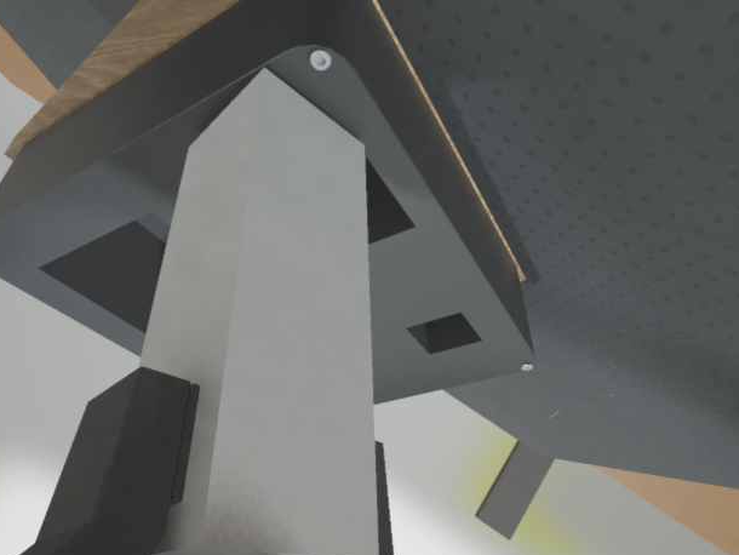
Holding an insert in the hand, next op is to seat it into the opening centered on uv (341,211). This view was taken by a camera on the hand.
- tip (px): (276, 146)
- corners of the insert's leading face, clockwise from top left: (264, 67), (364, 145), (286, 206), (188, 147)
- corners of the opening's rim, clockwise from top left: (263, 196), (362, 151), (416, 226), (325, 260)
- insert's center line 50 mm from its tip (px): (261, 302)
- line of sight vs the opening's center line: 45 deg
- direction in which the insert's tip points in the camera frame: [-0.01, -0.83, 0.55]
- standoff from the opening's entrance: 3.5 mm
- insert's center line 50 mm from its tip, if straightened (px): (251, 294)
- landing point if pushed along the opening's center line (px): (278, 138)
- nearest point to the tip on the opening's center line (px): (341, 219)
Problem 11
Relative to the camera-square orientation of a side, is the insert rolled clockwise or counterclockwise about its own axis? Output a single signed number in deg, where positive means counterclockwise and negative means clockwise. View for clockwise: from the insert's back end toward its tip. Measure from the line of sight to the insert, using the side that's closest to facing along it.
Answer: -34
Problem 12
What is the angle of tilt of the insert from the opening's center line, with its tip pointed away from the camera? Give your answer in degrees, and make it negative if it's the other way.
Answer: -3
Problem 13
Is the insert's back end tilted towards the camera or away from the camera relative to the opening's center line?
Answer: away
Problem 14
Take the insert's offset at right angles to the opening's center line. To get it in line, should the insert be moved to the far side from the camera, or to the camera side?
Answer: To the far side from the camera, 25.2 mm.
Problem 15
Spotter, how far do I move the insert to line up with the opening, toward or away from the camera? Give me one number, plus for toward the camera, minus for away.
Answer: -25.2 mm
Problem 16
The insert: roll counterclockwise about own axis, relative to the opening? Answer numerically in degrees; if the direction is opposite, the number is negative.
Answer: 15
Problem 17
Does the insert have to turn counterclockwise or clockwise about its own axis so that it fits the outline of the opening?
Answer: clockwise
